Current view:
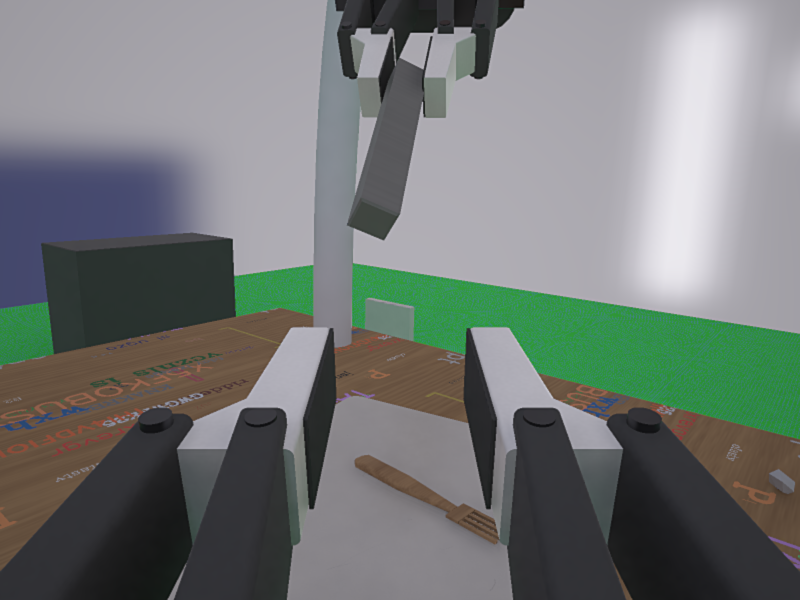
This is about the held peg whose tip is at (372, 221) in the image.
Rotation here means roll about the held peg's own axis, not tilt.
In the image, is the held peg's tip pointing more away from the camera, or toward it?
Toward
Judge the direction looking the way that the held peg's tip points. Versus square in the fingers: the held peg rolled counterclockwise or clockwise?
Counterclockwise
